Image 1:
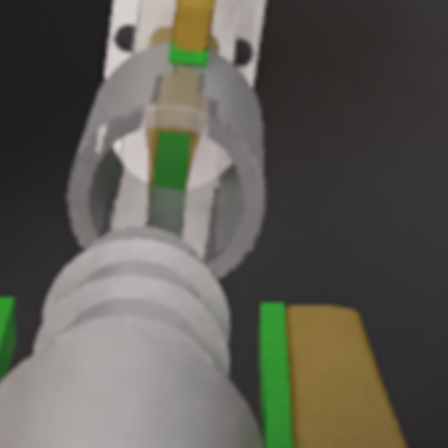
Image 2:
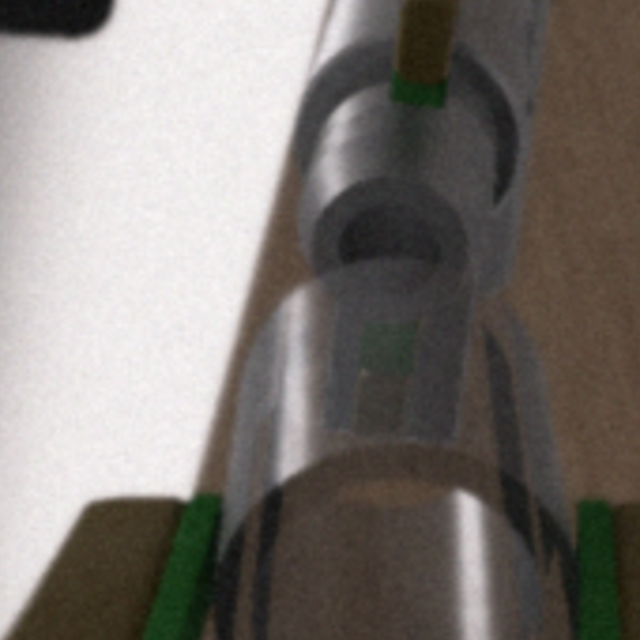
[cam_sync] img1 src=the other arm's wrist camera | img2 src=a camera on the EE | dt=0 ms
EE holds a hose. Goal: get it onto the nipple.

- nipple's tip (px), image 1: (141, 290)
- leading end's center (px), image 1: (166, 201)
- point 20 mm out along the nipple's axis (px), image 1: (153, 197)
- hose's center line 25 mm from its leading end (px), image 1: (176, 129)
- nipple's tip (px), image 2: (389, 250)
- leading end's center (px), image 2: (393, 398)
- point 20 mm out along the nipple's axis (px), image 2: (370, 358)
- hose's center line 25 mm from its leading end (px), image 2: (397, 597)
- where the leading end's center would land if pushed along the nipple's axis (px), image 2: (412, 267)
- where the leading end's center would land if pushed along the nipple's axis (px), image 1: (153, 311)

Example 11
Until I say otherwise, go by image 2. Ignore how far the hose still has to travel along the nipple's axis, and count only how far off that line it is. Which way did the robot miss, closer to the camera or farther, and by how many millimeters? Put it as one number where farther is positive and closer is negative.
+1.0 mm

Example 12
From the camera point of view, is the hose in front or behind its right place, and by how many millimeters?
Behind, 1.0 mm

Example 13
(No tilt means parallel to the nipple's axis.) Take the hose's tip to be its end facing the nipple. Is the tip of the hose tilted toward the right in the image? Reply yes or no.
no
